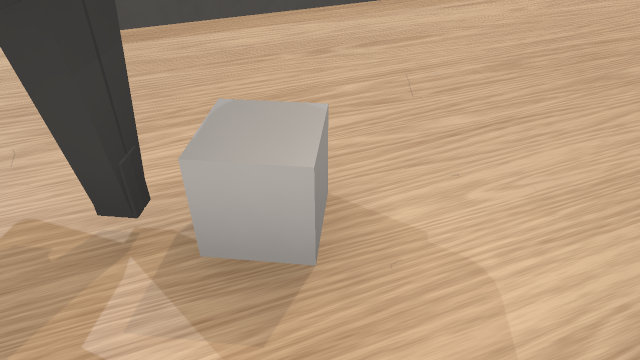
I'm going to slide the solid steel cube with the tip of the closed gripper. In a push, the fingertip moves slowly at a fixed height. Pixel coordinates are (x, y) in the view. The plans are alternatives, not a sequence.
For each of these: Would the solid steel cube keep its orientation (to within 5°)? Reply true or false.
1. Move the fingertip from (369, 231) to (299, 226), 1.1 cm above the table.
false
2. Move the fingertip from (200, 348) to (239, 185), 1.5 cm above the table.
false
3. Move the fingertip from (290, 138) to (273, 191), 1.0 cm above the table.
true
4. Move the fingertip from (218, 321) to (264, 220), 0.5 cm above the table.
true
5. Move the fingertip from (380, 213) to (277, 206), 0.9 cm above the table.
true
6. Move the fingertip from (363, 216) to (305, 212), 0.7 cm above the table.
true
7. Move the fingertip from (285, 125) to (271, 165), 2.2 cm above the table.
true
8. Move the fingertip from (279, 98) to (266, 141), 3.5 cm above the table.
true
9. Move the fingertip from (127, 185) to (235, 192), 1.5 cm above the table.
true
